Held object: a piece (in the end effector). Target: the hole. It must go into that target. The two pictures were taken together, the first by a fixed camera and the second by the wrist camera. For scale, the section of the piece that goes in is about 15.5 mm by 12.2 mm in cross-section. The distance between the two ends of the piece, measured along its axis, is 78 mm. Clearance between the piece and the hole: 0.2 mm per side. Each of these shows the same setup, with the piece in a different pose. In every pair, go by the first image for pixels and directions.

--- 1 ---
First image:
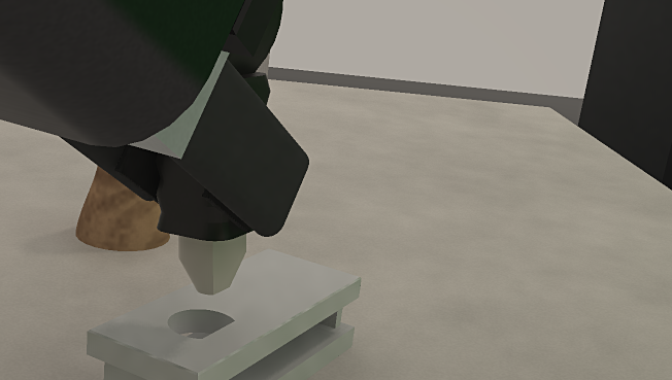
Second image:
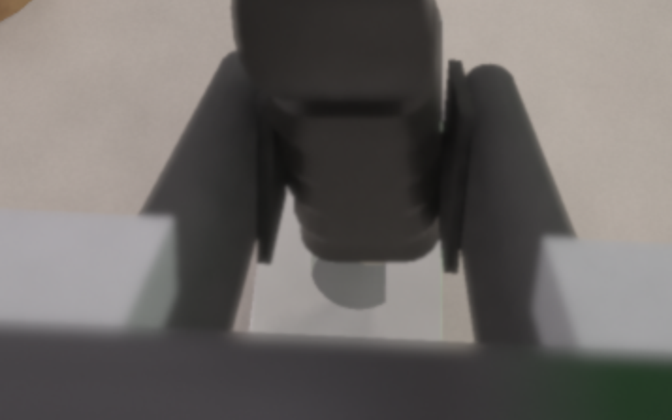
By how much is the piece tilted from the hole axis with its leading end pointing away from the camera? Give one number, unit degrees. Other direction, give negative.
-3
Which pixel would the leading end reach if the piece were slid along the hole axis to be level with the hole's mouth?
(210, 328)

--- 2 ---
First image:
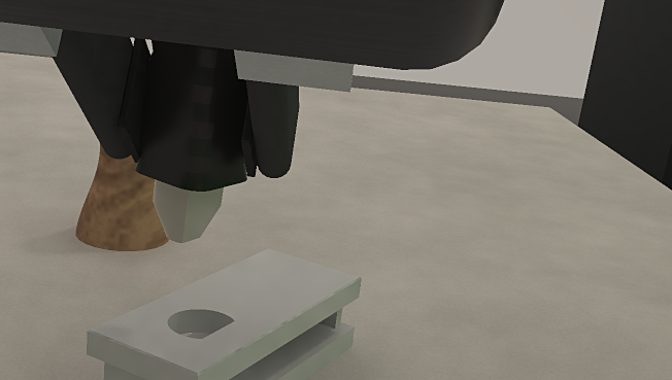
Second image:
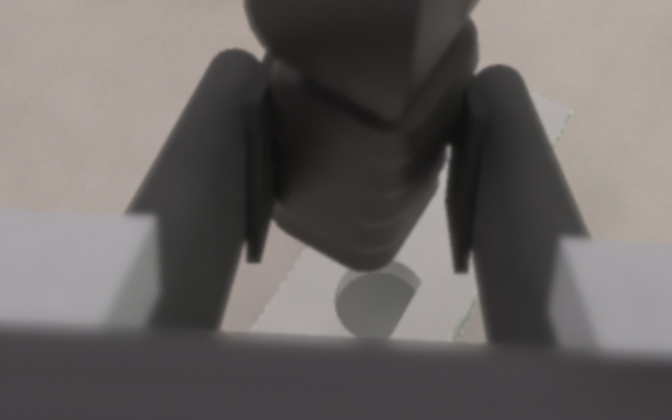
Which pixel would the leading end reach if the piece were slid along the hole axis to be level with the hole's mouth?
(178, 317)

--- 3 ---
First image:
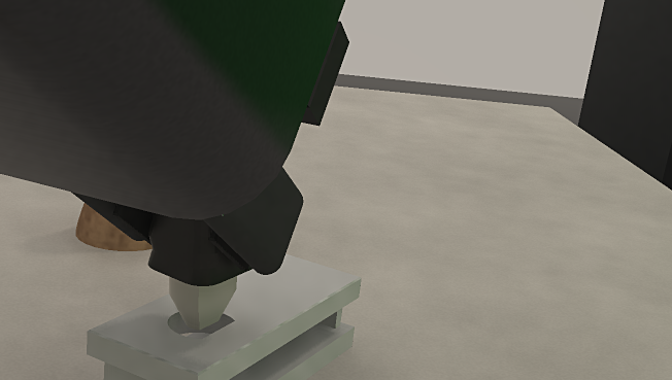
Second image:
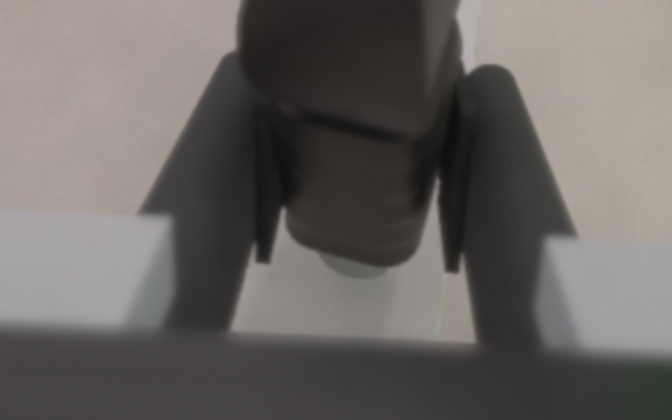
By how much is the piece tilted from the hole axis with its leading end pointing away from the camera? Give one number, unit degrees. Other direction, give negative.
2
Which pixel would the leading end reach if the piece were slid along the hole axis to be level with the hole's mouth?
(201, 323)
